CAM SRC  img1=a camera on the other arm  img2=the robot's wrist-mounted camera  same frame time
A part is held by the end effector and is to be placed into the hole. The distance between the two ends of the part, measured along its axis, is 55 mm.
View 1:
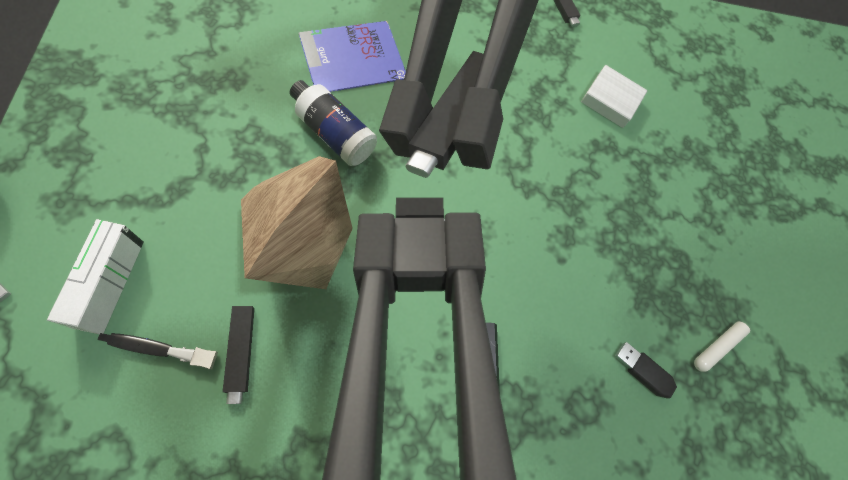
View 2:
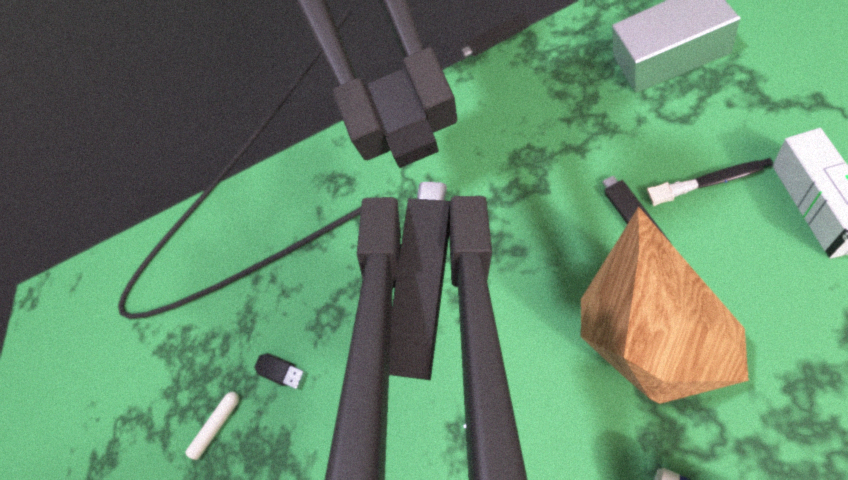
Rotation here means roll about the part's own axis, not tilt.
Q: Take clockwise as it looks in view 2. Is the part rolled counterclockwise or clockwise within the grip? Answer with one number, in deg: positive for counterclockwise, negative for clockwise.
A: +7
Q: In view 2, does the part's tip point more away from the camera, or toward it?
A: Away
